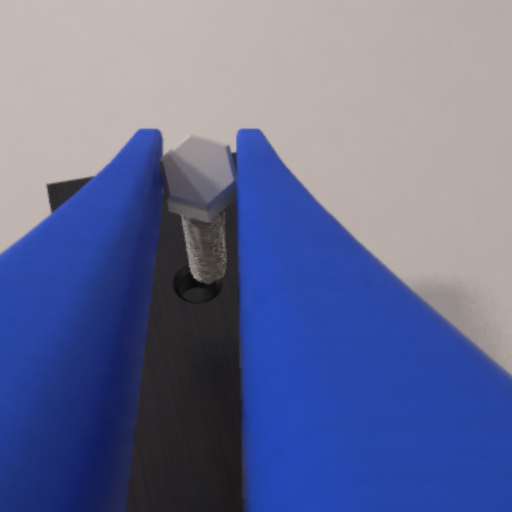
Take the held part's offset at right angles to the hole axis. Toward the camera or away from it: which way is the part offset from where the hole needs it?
Toward

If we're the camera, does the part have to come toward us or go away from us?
away from us

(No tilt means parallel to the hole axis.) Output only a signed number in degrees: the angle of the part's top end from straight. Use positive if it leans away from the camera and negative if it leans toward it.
-21

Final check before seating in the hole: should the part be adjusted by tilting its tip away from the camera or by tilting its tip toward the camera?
It should be adjusted by tilting its tip 21° toward the camera.

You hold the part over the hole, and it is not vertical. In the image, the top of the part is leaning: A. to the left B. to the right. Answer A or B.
A

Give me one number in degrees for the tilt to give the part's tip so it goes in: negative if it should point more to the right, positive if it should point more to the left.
+2°

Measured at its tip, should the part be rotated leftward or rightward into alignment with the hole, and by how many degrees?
Leftward, 2°

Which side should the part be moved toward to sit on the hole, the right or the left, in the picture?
left

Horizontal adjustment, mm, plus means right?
-1.5 mm

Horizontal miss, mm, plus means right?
1.5 mm
